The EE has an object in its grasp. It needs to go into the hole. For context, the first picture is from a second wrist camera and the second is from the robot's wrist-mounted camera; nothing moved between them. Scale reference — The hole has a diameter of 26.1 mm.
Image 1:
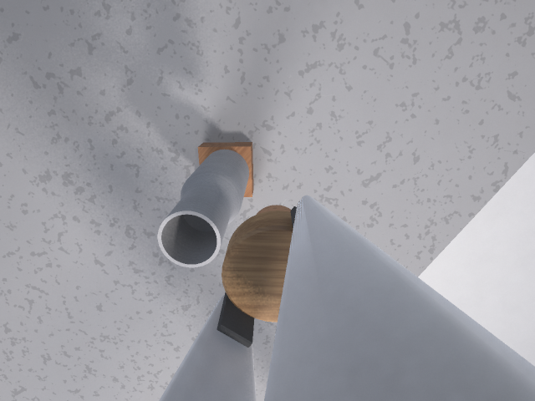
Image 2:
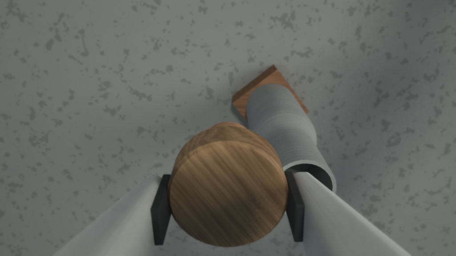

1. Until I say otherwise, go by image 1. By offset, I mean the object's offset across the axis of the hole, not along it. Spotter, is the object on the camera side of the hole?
Yes
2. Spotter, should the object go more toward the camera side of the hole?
No
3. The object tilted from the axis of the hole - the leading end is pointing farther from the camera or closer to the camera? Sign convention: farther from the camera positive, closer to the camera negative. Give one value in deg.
-0.1
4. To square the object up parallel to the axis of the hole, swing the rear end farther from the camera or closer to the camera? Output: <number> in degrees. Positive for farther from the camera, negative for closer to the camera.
-0.1
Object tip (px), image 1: (276, 227)
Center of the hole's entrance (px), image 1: (189, 240)
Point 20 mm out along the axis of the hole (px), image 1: (177, 261)
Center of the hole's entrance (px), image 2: (303, 189)
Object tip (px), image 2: (227, 146)
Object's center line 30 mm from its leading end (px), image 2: (227, 183)
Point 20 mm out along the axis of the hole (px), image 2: (313, 215)
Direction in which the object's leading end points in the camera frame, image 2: [0.00, -0.34, 0.94]
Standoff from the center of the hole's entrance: 10.4 mm
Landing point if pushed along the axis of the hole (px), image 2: (227, 137)
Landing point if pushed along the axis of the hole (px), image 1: (275, 218)
